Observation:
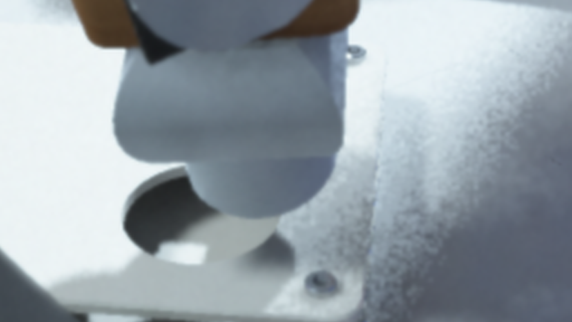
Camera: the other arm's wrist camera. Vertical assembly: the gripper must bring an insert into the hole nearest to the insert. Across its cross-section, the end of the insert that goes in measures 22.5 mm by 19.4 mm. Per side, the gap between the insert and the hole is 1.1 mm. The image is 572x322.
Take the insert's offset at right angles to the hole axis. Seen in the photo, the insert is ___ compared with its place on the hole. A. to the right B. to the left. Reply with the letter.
A
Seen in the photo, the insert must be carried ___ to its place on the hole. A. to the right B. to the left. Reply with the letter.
B
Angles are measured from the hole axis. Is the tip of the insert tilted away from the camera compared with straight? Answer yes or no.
yes
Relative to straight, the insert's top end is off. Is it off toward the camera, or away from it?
toward
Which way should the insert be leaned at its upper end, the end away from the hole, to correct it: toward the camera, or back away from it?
Back away from it
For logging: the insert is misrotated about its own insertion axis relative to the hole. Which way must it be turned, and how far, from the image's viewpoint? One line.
clockwise 2 degrees
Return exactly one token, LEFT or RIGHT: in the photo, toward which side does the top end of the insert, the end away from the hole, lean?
LEFT
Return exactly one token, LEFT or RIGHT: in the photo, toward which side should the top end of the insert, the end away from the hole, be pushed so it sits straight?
RIGHT
